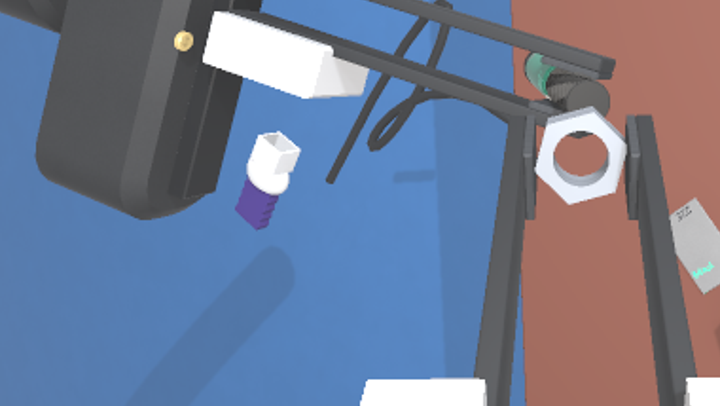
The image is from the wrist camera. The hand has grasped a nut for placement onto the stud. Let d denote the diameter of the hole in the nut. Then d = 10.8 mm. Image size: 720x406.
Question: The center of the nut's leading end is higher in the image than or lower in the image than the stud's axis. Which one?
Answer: Lower

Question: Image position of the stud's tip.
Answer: [588, 103]

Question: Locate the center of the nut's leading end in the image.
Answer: [580, 149]

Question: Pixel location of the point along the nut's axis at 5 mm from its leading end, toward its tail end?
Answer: [581, 155]

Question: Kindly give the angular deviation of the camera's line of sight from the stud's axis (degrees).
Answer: 15

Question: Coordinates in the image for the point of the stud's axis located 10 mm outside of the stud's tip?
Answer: [598, 111]

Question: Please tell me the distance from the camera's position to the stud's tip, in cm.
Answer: 16.4 cm

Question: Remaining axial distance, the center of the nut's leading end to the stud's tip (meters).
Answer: Hard to tell when looking along the axis: probably 0.0040 to 0.0220 m. A look from the side would help.

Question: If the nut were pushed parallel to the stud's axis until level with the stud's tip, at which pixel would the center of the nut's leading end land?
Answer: [573, 141]
